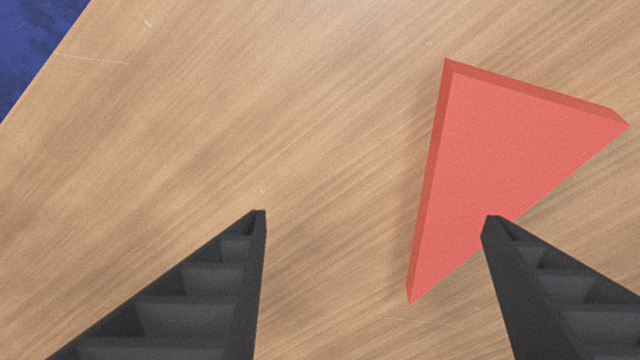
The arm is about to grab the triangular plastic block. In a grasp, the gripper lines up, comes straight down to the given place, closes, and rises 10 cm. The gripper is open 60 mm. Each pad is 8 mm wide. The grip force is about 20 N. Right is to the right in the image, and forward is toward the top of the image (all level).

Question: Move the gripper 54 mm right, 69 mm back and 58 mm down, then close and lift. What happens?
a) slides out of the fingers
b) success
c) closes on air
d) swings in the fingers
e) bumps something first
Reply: b

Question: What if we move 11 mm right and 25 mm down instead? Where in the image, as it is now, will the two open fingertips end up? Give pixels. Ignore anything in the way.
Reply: (306, 167) and (492, 172)

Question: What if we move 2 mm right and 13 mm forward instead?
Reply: (270, 182) and (502, 187)
